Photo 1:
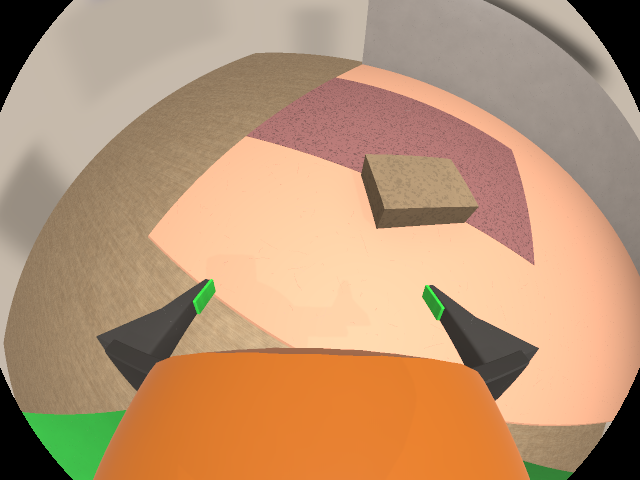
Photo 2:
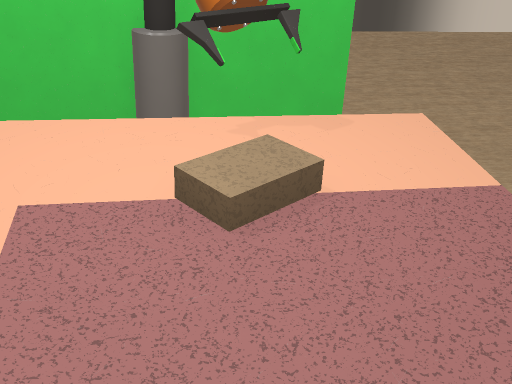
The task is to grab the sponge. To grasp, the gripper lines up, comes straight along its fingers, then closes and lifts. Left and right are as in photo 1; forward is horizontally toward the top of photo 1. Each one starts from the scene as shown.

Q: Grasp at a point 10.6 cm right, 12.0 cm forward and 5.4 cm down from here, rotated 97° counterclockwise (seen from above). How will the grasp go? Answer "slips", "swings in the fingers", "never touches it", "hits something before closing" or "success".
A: success

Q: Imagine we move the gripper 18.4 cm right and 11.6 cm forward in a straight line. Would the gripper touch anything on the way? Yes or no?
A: No
